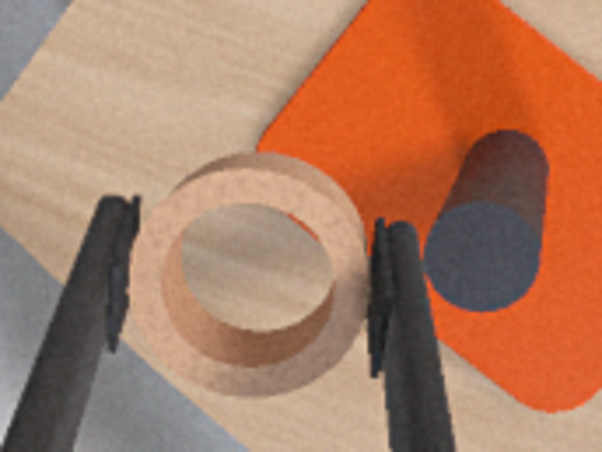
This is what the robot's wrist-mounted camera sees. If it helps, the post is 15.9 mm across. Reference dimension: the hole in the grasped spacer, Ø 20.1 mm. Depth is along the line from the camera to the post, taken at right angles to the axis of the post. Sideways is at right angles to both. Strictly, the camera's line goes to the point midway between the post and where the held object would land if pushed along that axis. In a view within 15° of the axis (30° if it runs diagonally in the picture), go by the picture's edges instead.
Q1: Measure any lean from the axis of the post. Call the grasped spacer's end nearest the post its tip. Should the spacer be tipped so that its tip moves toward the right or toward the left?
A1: Its tip should move toward the right.
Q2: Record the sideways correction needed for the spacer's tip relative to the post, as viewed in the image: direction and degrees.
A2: Right, 8°
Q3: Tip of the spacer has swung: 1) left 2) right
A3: 1
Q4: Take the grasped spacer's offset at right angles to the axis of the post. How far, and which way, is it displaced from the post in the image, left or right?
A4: 24.9 mm left
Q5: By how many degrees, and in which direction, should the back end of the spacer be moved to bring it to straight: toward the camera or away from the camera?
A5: 9°, away from the camera
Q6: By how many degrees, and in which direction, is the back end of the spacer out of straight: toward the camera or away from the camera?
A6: 9°, toward the camera
